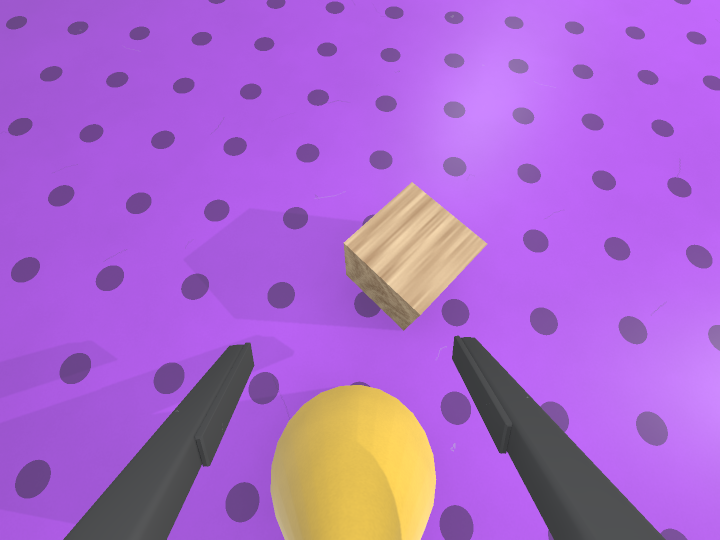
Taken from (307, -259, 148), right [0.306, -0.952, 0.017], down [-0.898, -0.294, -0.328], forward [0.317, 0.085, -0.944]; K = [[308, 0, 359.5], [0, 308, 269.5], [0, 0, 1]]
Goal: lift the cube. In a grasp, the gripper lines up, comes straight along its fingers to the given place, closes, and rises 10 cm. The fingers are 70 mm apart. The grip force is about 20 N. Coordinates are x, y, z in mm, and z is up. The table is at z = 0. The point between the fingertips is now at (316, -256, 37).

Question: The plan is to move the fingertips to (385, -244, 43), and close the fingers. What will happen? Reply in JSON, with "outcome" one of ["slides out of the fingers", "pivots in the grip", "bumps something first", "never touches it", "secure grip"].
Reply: {"outcome": "never touches it"}
